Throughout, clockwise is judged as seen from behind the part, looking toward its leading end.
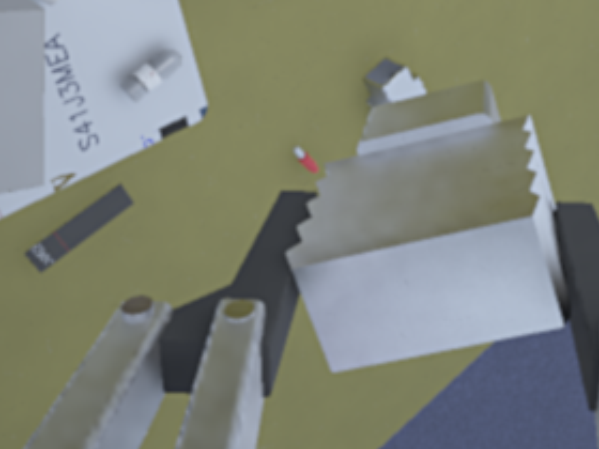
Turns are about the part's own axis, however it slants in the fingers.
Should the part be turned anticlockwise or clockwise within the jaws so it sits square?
clockwise
